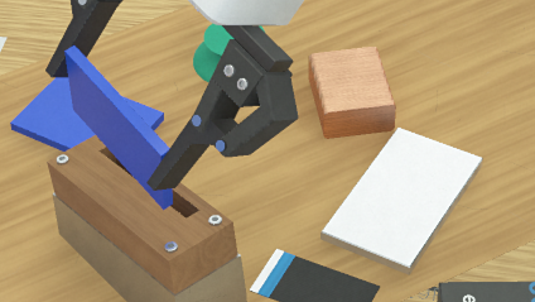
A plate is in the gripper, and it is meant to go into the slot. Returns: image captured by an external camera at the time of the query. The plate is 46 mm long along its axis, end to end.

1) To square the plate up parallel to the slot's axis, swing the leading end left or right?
right
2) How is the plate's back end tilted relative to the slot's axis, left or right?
right
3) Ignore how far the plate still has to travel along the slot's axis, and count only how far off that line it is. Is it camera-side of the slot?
Yes.
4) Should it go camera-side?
No.
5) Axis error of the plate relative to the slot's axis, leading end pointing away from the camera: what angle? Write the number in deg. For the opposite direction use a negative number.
22
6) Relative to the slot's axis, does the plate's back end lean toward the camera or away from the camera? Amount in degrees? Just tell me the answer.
22 degrees toward
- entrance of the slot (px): [147, 179]
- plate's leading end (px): [122, 156]
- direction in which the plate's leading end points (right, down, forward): [-0.01, 0.48, 0.88]
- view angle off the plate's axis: 31 degrees
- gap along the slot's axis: 20 mm
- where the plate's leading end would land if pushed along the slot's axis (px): [129, 189]
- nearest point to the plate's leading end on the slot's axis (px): [141, 145]
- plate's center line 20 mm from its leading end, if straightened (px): [114, 120]
